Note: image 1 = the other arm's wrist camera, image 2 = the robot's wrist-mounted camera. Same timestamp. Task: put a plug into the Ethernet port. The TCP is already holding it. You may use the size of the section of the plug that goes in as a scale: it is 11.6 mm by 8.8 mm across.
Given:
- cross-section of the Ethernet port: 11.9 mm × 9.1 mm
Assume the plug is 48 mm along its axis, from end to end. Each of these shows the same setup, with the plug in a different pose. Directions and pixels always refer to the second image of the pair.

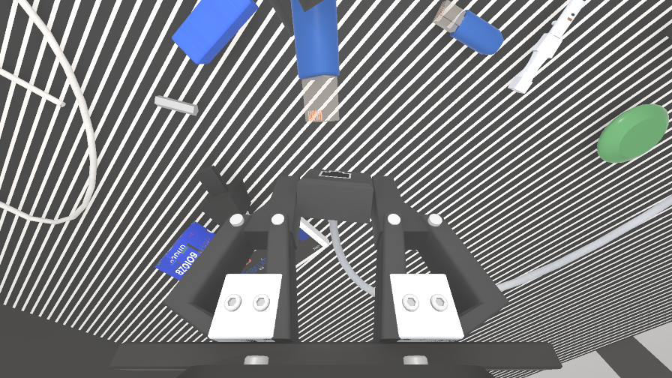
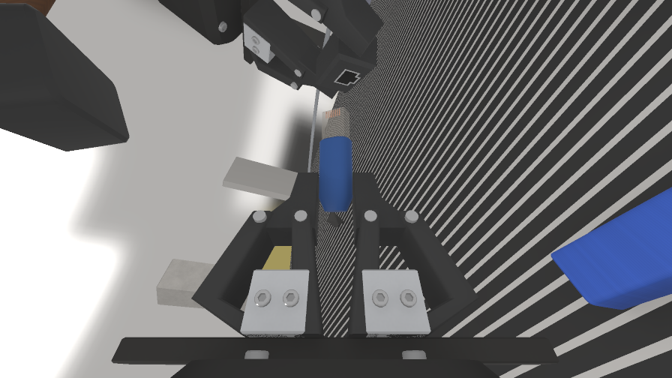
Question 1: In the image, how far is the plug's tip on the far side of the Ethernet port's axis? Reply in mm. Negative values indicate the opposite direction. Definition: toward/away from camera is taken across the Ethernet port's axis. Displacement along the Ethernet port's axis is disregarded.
-9
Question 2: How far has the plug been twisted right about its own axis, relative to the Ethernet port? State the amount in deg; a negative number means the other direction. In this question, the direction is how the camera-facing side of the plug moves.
39
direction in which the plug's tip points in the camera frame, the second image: [0.00, -0.98, 0.18]

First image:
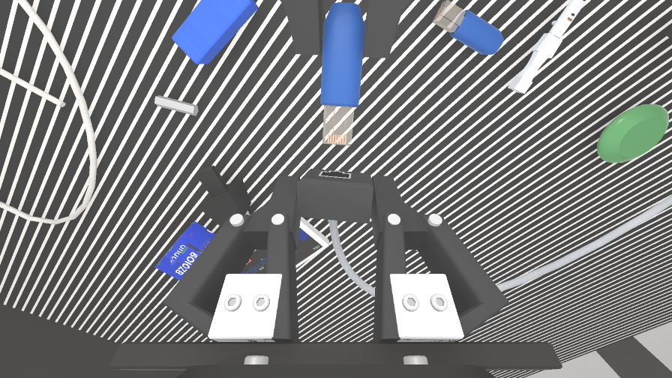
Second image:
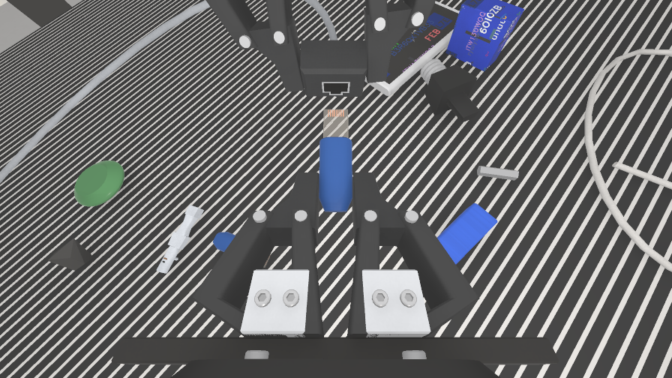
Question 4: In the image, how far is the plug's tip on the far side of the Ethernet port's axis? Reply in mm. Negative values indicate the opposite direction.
0
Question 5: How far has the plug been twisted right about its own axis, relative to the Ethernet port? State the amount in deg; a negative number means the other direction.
0
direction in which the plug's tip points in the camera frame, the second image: [0.00, -0.98, 0.18]

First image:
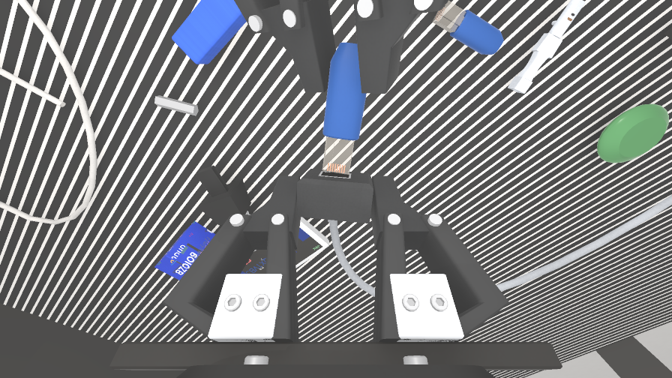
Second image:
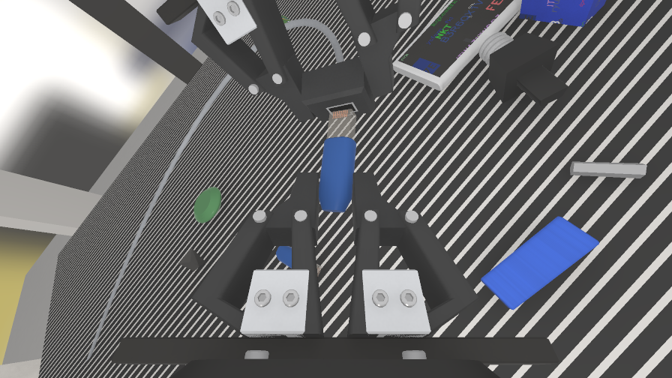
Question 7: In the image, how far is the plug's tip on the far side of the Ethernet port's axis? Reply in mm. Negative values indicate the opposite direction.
1
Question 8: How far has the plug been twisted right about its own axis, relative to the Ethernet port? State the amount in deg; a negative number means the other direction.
-2
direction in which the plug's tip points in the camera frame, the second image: [0.10, -0.97, 0.21]

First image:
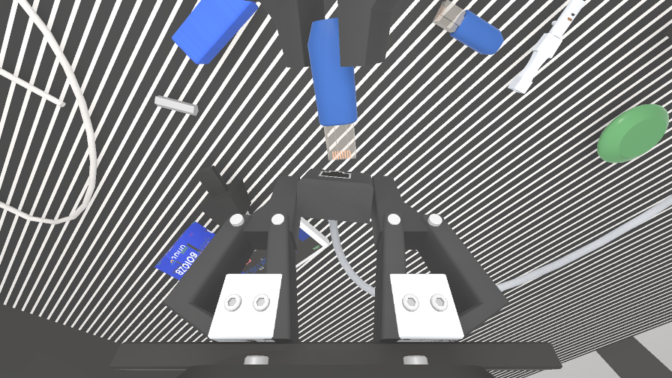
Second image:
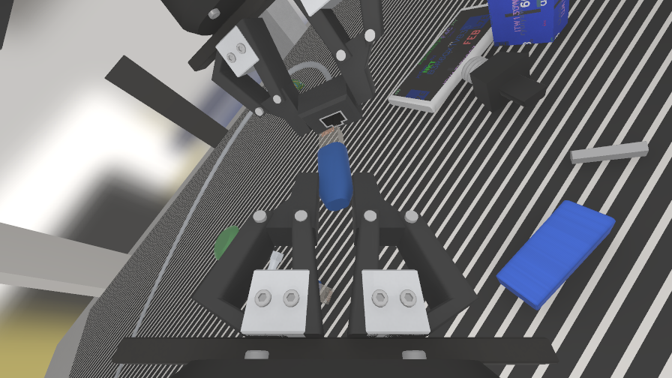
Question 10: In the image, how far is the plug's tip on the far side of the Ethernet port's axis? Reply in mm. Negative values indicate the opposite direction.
2
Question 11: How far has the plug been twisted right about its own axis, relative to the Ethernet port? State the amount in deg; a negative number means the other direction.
0
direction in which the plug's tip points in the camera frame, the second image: [-0.08, -0.78, 0.62]
